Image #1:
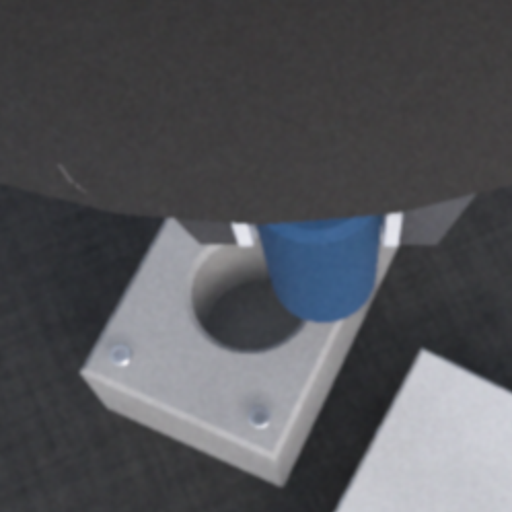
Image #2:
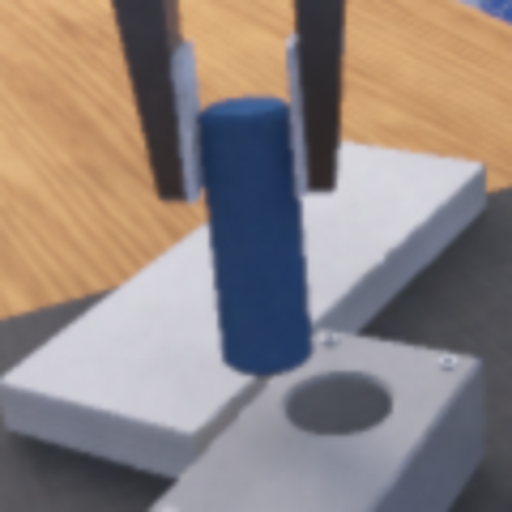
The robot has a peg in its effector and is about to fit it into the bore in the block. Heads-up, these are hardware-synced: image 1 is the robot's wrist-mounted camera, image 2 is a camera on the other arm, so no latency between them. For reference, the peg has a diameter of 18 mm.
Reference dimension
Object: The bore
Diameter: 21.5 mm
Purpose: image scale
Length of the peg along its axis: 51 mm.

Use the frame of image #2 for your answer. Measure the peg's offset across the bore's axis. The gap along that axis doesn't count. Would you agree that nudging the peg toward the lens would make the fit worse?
No
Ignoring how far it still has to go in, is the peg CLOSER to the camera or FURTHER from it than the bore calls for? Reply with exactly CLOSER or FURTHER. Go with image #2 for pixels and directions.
FURTHER
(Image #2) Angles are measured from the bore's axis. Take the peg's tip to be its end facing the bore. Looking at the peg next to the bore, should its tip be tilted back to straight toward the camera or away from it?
Its tip should be tilted back away from the camera.
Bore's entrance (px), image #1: (250, 291)
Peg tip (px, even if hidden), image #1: (323, 273)
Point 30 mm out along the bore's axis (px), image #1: (235, 220)
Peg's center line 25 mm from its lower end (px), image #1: (320, 231)
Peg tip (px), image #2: (267, 360)
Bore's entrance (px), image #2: (339, 402)
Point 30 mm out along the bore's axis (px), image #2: (328, 267)
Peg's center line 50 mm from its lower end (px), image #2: (245, 111)
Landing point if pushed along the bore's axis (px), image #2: (272, 403)
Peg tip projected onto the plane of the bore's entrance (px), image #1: (324, 294)
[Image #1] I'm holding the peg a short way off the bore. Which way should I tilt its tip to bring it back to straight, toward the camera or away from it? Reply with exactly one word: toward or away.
toward
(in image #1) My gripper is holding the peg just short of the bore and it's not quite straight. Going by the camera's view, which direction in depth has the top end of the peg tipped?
Toward the camera
